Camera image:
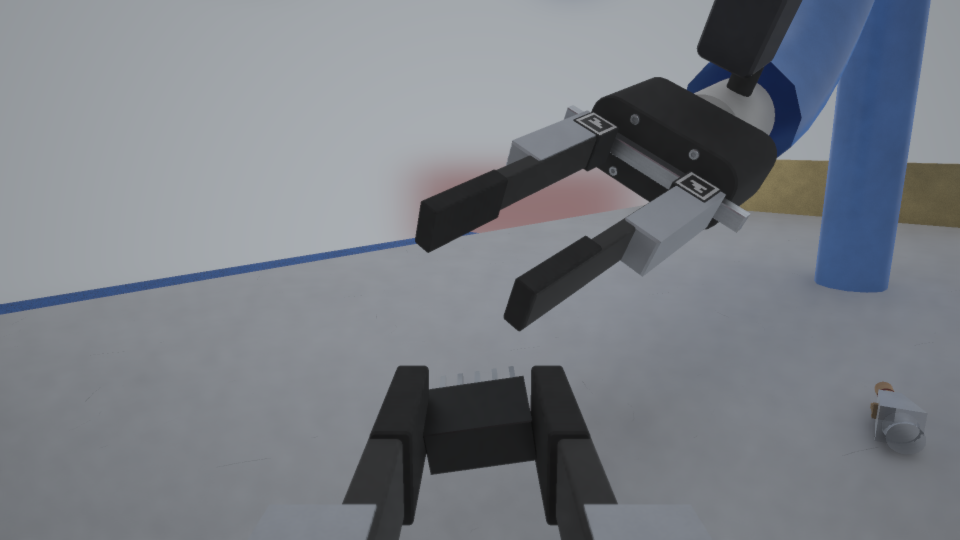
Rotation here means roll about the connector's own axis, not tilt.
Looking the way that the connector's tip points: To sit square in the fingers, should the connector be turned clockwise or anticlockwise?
clockwise
